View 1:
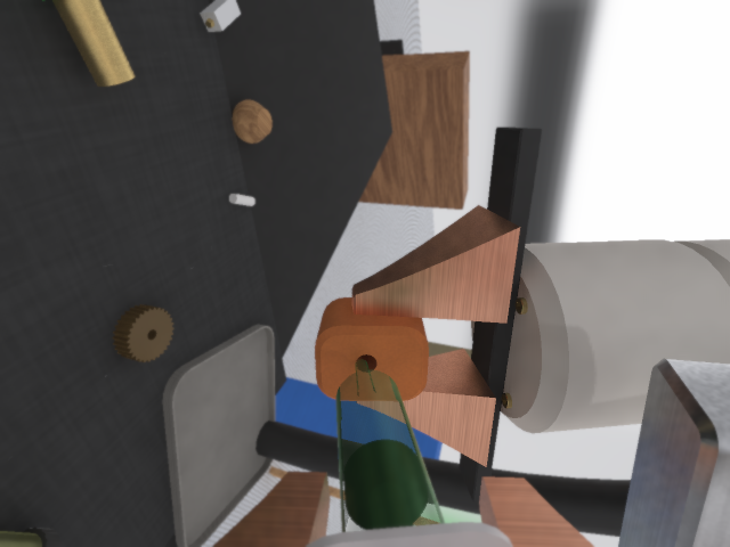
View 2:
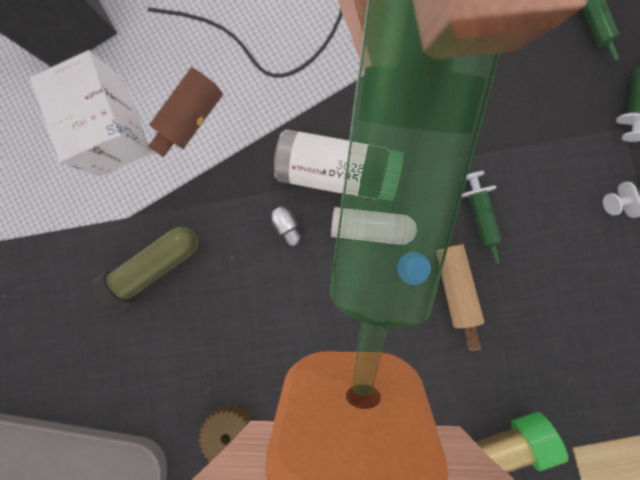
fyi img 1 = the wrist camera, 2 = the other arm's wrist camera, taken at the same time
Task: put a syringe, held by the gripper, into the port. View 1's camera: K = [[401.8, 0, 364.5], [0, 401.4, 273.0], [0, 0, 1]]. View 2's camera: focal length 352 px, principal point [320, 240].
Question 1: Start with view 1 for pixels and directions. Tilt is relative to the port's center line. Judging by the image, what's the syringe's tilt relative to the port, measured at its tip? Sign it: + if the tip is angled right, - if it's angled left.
-6.4°

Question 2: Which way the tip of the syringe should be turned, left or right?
It should be turned to the right.

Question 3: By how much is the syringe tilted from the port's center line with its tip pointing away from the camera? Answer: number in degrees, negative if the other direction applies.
8.4

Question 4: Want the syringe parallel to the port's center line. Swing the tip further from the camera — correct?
no

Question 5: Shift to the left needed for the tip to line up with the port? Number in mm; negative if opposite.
-1
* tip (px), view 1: [361, 364]
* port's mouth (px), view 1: [366, 363]
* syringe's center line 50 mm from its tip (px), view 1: [386, 495]
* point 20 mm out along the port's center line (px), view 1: [365, 410]
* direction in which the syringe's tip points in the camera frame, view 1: [-0.10, -0.22, 0.97]
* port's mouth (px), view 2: [363, 396]
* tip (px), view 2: [362, 388]
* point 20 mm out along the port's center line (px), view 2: [363, 289]
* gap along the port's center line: 0 mm
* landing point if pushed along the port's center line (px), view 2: [362, 390]
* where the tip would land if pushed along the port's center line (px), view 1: [361, 364]
